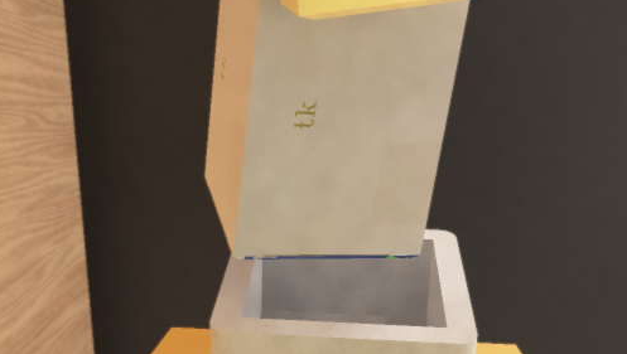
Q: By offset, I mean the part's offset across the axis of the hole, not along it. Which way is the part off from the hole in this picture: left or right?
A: left
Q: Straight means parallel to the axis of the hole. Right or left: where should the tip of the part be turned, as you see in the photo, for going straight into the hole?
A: right
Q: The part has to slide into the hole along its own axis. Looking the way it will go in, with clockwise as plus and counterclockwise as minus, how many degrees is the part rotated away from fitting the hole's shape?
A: -18°
